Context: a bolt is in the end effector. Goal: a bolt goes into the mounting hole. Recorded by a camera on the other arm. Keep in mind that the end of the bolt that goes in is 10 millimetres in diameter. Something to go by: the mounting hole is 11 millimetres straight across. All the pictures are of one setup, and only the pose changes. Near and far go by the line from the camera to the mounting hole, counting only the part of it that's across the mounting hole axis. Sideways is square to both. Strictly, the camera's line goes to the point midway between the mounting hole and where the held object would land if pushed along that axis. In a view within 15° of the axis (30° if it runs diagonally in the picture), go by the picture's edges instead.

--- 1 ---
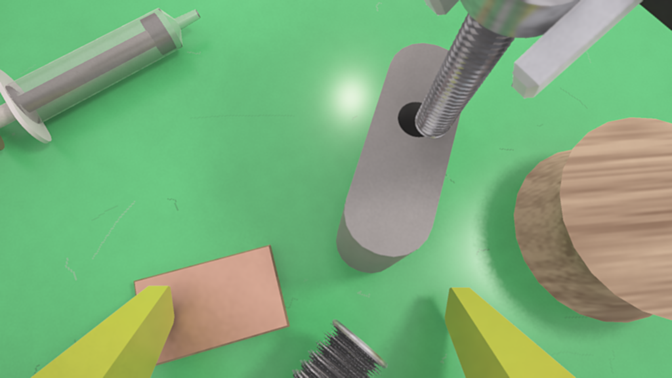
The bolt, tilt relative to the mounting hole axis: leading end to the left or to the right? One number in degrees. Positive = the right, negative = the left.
0
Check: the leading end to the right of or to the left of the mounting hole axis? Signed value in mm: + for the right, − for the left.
4.0
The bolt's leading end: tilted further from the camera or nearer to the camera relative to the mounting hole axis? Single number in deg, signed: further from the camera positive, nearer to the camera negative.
0

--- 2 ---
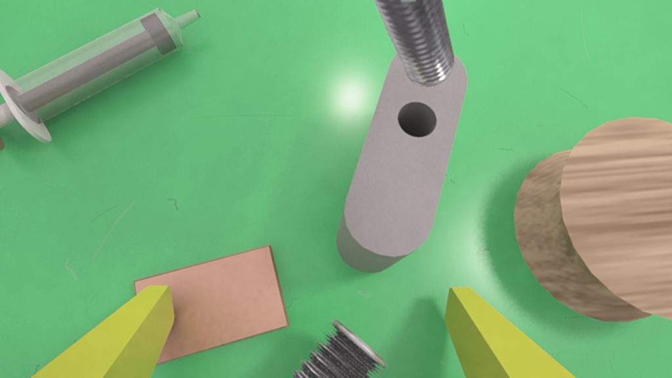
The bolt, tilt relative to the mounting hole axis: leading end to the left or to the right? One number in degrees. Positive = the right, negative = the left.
20
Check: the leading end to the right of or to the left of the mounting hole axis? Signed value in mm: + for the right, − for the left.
-3.0
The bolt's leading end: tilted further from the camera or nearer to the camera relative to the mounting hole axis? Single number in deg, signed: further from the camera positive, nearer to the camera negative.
14

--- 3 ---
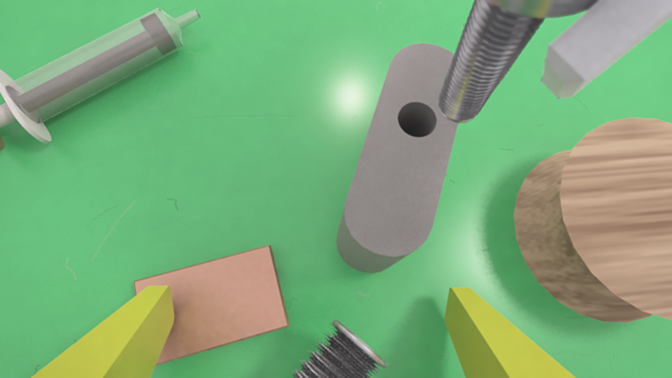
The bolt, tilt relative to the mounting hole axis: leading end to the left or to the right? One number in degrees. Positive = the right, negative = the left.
3
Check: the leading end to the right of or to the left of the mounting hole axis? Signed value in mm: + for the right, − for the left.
6.9
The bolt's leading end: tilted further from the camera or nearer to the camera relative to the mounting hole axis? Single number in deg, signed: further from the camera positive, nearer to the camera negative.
11

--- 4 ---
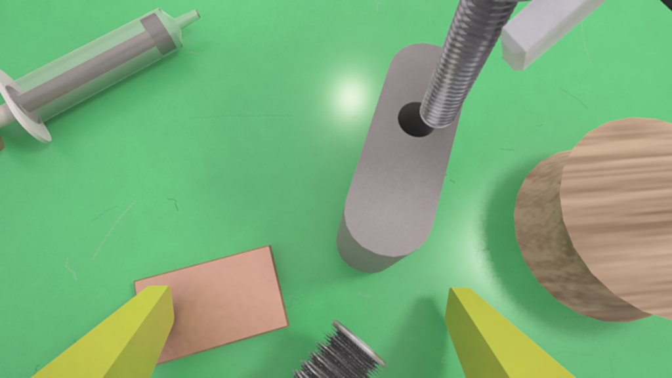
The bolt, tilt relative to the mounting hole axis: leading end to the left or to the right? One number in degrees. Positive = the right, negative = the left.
4
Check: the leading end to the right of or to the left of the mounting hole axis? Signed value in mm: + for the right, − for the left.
4.0
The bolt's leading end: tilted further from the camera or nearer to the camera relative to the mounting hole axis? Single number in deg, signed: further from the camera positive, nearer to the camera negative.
-1

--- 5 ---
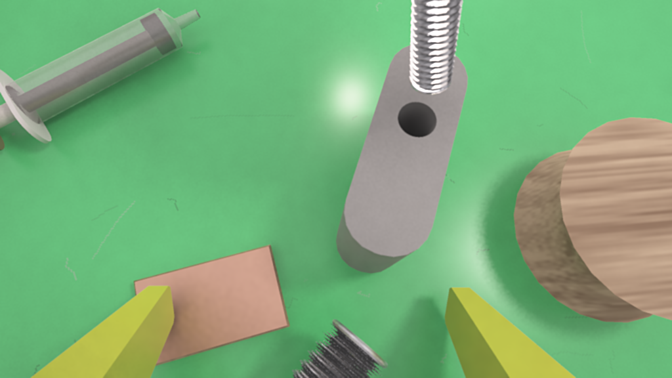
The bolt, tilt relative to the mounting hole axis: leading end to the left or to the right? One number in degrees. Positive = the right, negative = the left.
16
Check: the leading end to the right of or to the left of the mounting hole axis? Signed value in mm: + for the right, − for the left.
-1.5
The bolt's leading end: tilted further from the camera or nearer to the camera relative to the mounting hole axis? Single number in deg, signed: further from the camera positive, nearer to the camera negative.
-9
